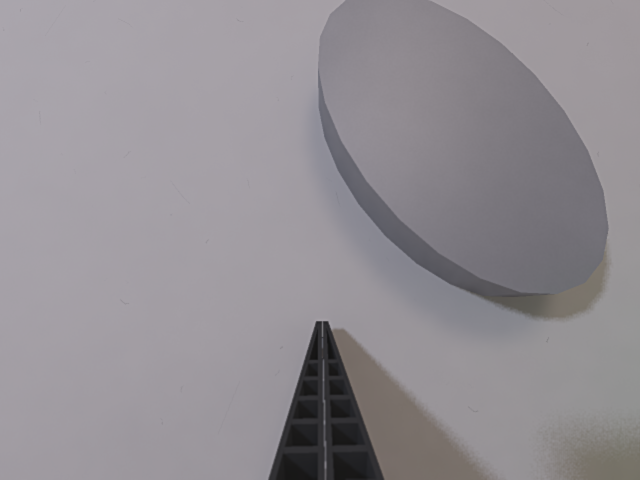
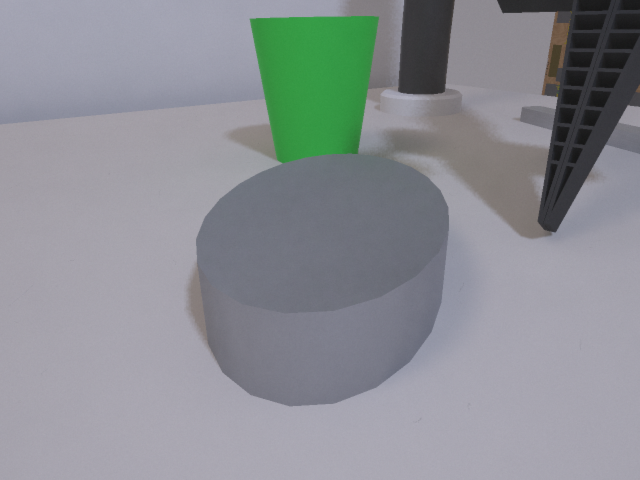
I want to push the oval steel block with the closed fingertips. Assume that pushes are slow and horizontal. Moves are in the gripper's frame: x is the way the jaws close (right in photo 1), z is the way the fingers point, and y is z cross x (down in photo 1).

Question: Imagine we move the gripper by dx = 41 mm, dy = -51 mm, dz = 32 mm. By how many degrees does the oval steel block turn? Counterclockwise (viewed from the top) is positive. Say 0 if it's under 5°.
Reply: 0

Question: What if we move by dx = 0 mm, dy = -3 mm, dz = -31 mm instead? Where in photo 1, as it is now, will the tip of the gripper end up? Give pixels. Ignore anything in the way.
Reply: (323, 389)
